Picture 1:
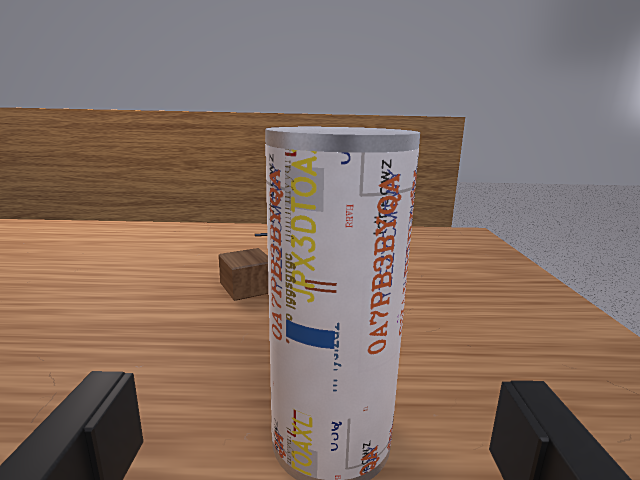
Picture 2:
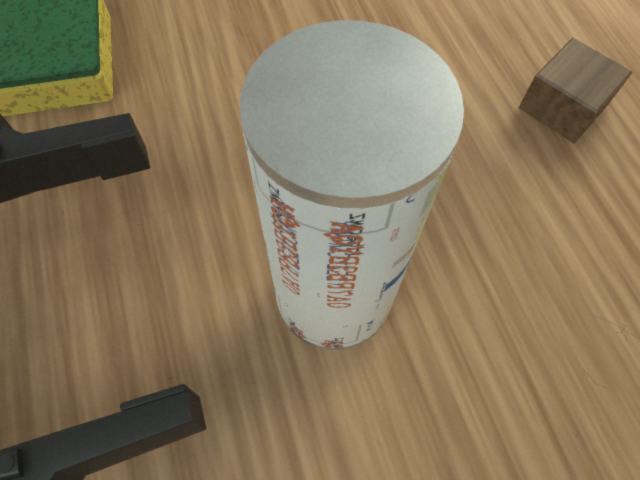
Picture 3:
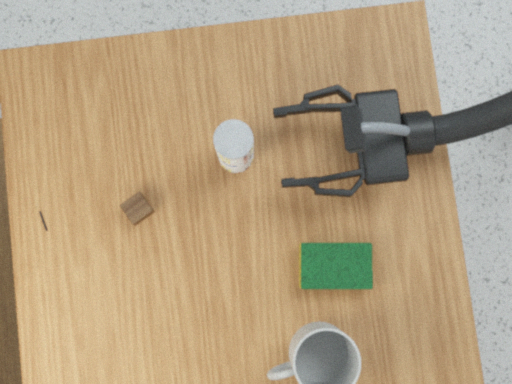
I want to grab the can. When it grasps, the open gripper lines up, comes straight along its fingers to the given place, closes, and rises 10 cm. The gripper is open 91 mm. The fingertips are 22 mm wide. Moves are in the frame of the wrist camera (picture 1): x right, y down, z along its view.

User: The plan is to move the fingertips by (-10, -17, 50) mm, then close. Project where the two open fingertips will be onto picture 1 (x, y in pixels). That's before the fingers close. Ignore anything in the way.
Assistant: (172, 307) and (411, 312)

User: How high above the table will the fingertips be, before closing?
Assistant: 68 mm

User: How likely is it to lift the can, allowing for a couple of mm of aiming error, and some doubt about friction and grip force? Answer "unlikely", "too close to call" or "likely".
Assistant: too close to call

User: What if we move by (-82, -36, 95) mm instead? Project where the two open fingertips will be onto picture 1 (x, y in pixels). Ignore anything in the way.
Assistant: (61, 254) and (245, 258)

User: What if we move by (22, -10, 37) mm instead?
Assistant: (250, 335) and (511, 340)

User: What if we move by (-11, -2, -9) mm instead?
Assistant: (74, 416) and (464, 424)

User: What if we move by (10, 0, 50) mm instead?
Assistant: (223, 352) and (462, 357)
